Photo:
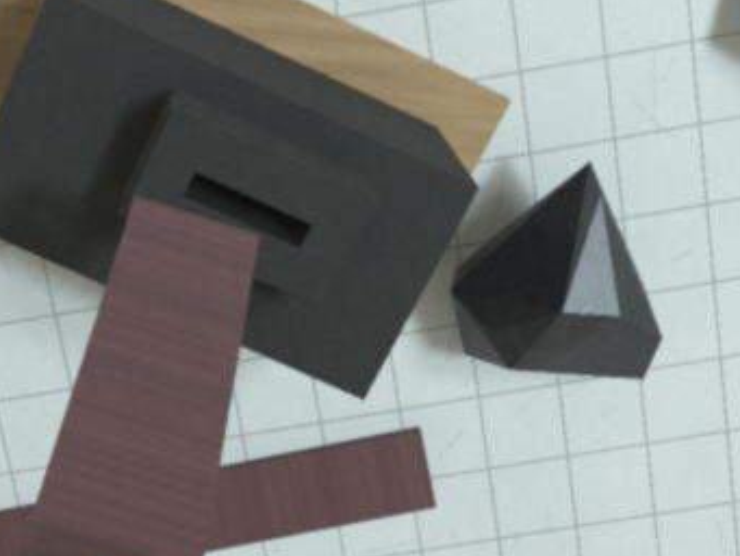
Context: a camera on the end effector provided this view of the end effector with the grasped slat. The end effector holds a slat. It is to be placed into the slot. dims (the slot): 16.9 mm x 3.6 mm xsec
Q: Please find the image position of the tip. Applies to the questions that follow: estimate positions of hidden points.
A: (195, 221)
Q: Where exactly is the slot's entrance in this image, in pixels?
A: (247, 210)
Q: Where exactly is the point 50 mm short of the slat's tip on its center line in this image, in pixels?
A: (121, 520)
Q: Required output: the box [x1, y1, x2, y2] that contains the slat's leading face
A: [131, 194, 259, 247]
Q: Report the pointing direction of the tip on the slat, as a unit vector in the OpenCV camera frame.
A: [0.14, -0.52, 0.84]
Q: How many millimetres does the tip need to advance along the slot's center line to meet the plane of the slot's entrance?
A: 17.0 mm
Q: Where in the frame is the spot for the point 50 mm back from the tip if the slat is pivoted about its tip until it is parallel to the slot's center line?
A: (188, 390)
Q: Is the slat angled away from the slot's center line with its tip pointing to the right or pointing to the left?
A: right
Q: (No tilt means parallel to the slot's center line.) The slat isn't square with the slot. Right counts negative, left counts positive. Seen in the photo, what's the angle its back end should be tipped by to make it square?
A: -7°
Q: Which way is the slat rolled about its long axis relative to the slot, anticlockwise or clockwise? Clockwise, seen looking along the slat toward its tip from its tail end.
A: anticlockwise
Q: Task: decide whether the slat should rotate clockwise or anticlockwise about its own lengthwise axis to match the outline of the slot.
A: clockwise
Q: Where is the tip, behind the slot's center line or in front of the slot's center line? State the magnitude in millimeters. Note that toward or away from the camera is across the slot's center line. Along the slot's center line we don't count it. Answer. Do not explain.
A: in front, 3.6 mm
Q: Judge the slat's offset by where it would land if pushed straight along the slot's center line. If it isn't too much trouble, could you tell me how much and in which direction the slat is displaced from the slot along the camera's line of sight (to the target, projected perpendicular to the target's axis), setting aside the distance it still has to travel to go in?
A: 3.6 mm toward the camera
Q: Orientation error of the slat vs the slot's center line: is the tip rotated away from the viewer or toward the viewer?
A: toward
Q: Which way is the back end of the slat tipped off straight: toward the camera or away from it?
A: The back end is tipped away from the camera.
